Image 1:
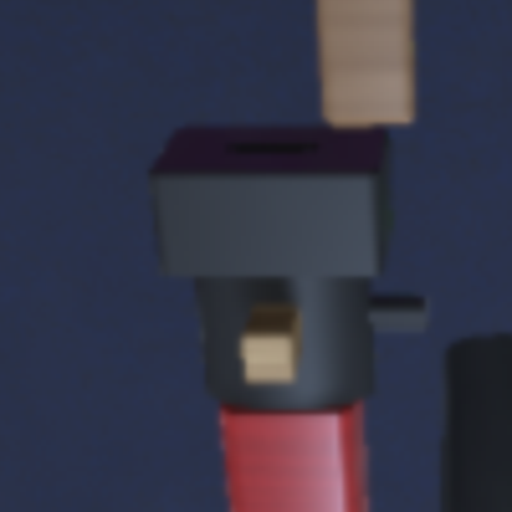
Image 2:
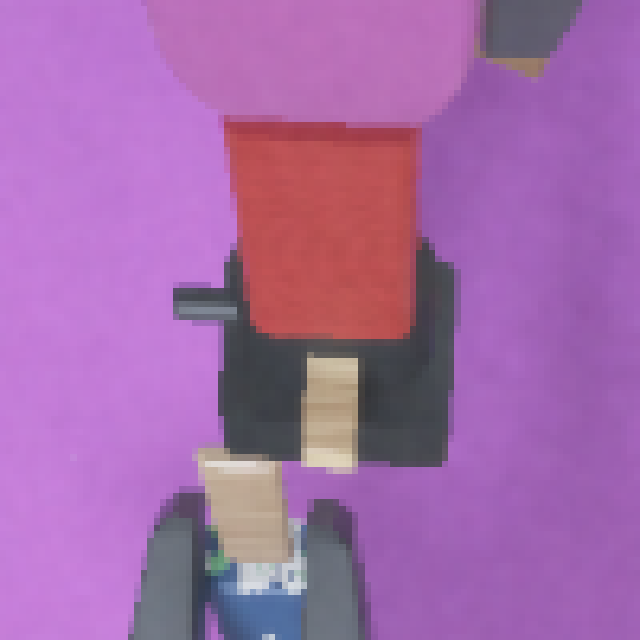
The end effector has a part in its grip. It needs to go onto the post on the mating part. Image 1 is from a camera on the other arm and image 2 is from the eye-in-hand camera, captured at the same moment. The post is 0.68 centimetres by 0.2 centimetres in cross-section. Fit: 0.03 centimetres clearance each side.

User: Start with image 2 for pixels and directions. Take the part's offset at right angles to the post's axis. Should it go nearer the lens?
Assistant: Yes

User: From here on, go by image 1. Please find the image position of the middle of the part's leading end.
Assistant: [272, 147]

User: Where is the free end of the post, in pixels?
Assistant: [369, 122]

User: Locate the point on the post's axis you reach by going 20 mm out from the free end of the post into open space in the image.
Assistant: [381, 377]

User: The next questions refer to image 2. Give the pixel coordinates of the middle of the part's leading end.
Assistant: [340, 384]

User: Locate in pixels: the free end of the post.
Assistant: [237, 455]

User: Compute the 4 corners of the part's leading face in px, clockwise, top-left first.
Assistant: [233, 300], [455, 311], [447, 469], [225, 458]

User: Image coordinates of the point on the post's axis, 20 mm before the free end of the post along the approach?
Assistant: [215, 355]

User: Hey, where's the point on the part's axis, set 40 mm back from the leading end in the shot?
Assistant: [326, 109]

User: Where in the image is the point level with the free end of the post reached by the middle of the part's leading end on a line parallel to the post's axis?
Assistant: [341, 399]

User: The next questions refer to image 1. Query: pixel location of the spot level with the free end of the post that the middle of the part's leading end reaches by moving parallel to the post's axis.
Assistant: [269, 106]
